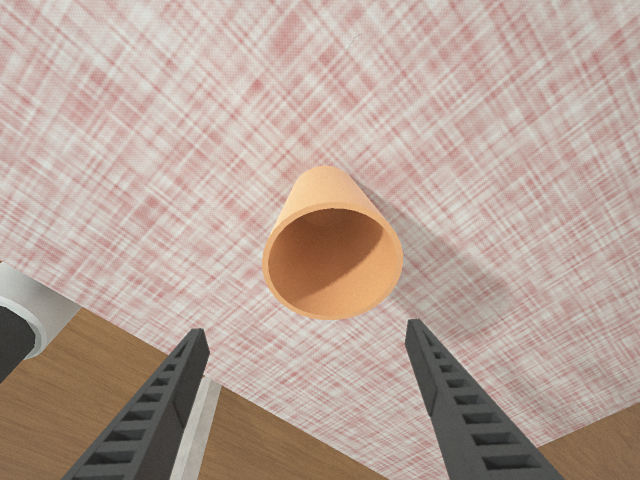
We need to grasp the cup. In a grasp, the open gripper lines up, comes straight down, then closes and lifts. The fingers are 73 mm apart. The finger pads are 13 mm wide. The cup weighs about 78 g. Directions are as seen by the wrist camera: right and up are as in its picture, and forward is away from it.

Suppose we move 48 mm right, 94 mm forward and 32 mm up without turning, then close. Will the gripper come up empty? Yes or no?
No
